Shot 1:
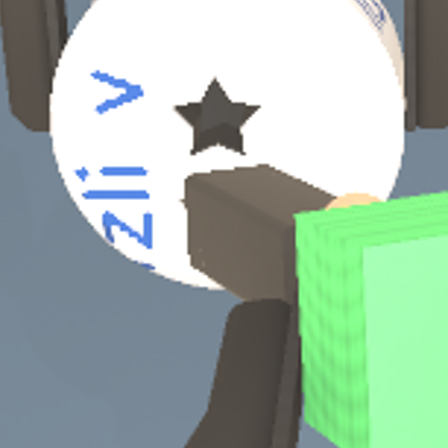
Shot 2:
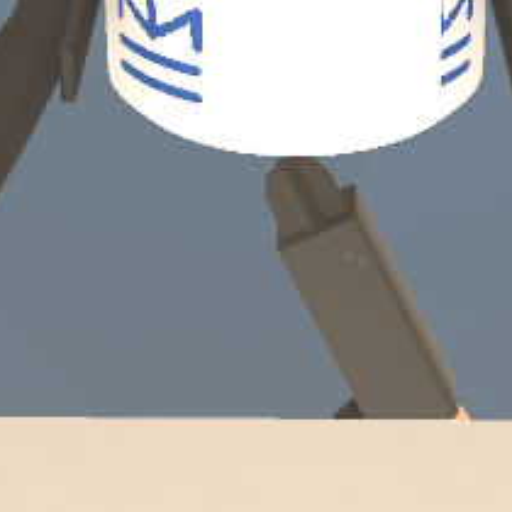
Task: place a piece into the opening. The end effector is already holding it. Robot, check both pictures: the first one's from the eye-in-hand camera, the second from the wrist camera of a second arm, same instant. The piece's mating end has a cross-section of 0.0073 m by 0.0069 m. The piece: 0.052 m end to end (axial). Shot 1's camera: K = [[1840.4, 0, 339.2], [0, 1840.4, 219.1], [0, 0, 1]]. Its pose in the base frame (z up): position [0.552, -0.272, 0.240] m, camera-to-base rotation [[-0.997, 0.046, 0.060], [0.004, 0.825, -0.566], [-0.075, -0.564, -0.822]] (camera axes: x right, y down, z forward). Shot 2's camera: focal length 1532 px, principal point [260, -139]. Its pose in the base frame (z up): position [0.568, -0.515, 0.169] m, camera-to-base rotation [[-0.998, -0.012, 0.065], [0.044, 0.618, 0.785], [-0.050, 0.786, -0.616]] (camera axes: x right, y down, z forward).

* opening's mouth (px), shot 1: [216, 120]
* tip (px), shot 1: [207, 202]
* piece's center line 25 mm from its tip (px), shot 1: [309, 259]
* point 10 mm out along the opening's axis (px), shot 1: [206, 153]
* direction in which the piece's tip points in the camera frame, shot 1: [-0.41, -0.20, 0.89]
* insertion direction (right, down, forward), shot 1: [0.04, -0.37, 0.93]
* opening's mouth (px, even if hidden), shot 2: [286, 81]
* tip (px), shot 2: [287, 161]
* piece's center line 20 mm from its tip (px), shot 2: [373, 326]
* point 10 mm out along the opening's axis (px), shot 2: [287, 173]
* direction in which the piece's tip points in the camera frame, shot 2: [-0.45, -0.88, -0.13]
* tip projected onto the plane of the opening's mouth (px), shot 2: [287, 61]
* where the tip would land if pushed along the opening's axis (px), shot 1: [218, 163]

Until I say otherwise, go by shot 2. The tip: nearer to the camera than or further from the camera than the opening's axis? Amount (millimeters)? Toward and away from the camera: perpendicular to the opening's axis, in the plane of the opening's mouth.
5 mm further

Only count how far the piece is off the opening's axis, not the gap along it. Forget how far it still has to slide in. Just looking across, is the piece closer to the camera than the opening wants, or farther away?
farther away

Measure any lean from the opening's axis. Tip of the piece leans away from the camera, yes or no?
Yes

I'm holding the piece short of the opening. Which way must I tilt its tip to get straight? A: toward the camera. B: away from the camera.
A

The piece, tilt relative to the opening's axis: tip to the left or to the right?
left

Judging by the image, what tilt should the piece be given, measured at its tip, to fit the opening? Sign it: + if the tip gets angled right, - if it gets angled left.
26°

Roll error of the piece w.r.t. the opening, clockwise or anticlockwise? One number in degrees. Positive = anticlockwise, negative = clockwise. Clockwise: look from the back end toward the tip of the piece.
0
